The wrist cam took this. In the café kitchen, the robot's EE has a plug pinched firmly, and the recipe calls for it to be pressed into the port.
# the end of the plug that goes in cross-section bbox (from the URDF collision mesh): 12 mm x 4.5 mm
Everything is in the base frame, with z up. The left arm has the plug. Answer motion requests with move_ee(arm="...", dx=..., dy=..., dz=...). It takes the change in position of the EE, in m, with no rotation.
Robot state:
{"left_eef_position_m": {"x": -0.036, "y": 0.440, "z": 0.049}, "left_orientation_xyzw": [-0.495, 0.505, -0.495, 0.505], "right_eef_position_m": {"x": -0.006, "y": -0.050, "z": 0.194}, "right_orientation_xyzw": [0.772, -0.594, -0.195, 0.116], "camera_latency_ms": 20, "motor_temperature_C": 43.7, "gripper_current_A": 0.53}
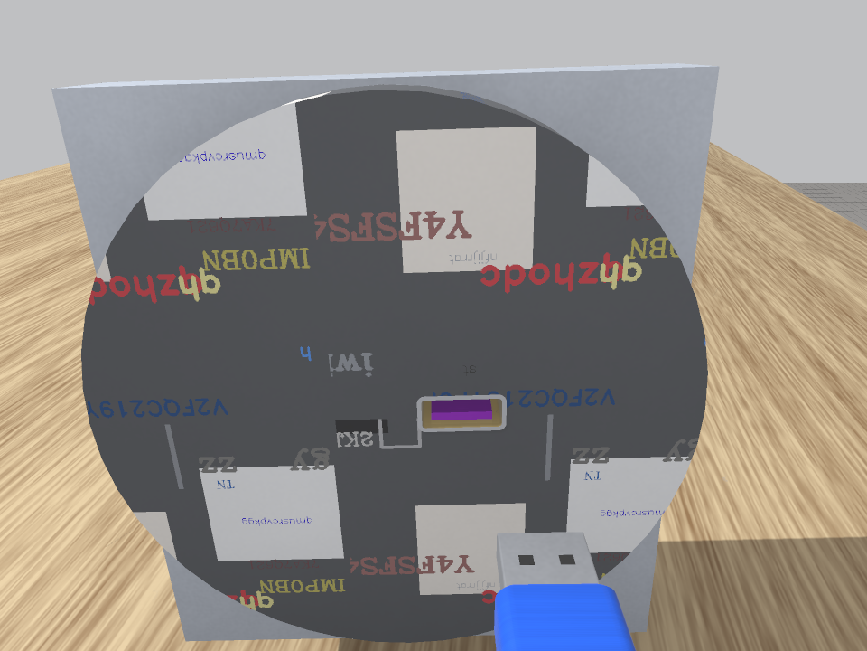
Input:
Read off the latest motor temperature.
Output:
43.7 C

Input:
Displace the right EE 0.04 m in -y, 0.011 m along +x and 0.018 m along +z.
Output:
move_ee(arm="right", dx=0.011, dy=-0.040, dz=0.018)
